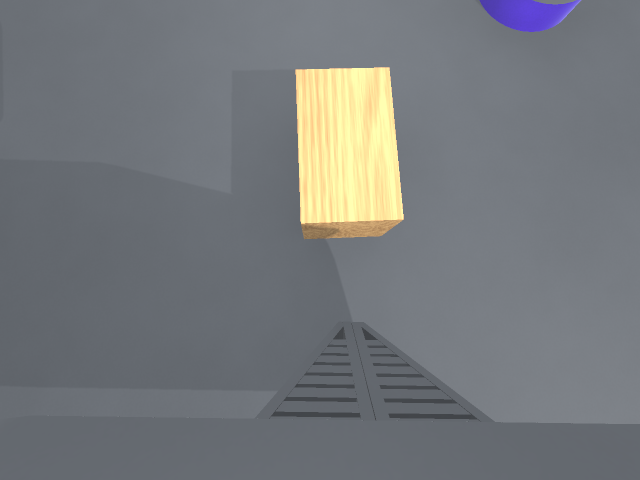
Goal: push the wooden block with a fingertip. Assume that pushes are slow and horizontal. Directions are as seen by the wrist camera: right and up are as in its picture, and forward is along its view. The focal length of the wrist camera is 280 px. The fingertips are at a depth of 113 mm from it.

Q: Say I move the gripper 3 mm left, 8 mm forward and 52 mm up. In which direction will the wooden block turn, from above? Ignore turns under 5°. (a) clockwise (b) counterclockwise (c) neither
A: c

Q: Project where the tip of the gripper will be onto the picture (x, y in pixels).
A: (341, 208)

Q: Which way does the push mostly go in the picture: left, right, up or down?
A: up

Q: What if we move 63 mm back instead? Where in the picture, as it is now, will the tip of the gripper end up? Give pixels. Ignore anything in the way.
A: (388, 450)

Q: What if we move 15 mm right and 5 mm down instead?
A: (388, 345)
